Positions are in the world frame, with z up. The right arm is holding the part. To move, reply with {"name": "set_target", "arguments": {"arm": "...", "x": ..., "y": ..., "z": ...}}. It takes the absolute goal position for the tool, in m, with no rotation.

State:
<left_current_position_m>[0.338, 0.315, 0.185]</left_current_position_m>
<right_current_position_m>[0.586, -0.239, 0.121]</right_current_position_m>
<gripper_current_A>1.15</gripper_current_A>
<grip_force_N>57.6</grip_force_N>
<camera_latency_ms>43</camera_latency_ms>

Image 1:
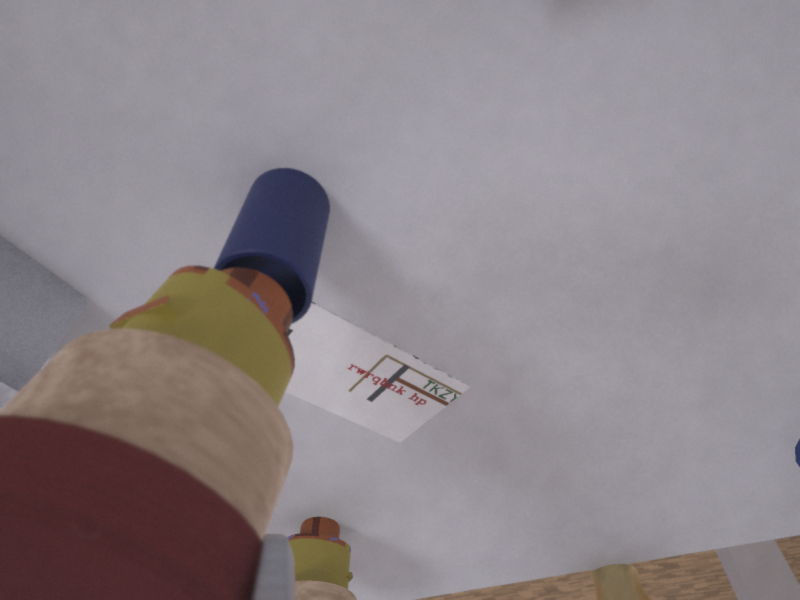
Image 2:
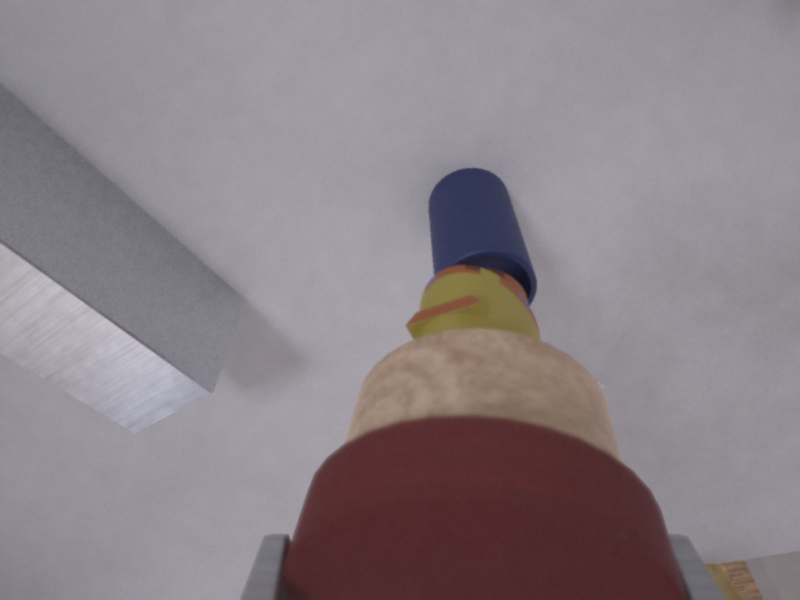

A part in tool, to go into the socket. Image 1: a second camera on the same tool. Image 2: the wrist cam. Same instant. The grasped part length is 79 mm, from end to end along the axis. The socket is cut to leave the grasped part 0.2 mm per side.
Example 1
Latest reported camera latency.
43 ms

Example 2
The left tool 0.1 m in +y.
{"name": "set_target", "arguments": {"arm": "left", "x": 0.338, "y": 0.415, "z": 0.185}}
